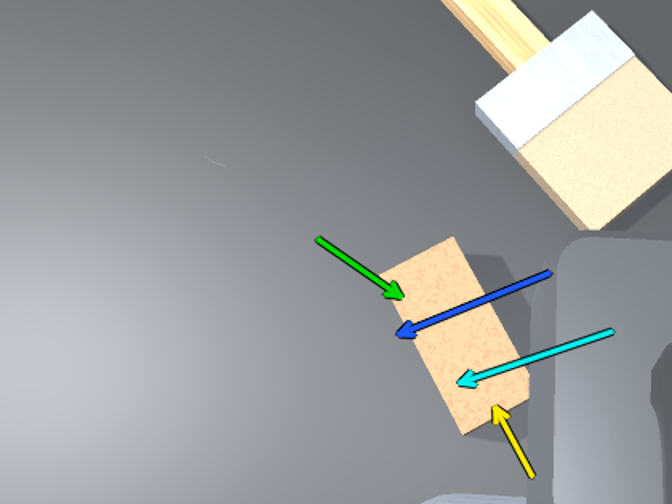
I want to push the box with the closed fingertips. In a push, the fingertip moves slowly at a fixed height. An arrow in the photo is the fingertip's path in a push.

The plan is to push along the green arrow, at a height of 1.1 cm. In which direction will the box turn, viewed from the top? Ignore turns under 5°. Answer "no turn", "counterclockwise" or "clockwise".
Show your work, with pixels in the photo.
The push goes from [318, 239] to [400, 296].
In the photo, it goes mostly right.
The center of mass is at [458, 337].
The push's line passes through the center of mass.
Pushing right, through the center of mass, slides it with almost no turn.
Answer: no turn
